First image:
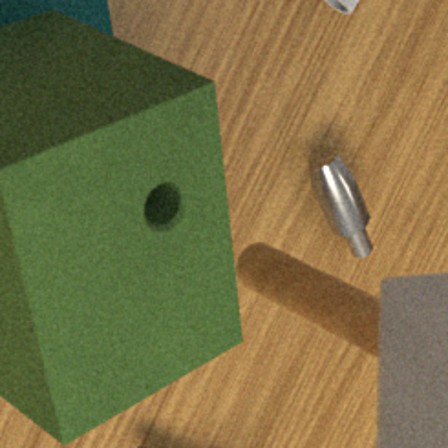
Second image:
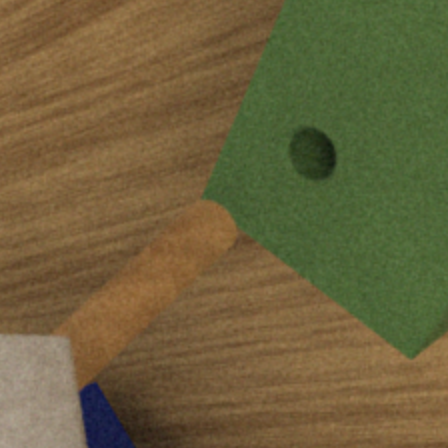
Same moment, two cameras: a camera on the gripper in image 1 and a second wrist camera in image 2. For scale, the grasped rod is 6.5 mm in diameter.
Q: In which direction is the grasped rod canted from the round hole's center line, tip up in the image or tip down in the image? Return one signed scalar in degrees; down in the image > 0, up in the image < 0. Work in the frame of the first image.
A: 1
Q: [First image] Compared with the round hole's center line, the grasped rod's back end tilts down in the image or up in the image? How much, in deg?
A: up, 1°
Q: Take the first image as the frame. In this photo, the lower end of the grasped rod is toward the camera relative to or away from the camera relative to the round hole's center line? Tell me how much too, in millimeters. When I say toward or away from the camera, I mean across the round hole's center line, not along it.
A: toward, 1 mm
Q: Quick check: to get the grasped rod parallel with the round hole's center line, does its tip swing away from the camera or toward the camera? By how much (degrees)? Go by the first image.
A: toward, 10°
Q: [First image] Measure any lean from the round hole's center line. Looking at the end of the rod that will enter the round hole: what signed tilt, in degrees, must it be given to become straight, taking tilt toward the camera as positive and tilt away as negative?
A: 10°
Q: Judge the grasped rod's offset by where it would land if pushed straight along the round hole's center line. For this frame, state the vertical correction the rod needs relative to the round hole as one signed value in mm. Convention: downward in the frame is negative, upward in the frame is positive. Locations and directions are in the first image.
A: +1 mm
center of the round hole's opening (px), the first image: [165, 205]
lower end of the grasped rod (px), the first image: [256, 265]
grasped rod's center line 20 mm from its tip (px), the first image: [347, 312]
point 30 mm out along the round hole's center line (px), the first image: [308, 284]
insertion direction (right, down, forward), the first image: [-0.73, -0.43, 0.54]
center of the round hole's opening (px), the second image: [309, 156]
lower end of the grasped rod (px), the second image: [212, 224]
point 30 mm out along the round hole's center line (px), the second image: [153, 251]
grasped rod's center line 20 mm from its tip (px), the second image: [106, 323]
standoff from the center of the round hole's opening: 21 mm
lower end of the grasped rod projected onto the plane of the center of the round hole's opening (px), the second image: [318, 159]
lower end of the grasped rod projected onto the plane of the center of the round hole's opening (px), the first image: [159, 211]
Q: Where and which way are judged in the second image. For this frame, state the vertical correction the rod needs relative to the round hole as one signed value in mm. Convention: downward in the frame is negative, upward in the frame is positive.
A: +1 mm
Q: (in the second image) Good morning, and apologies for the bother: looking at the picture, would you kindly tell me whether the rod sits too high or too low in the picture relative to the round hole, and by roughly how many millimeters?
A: Too low, by 1 mm
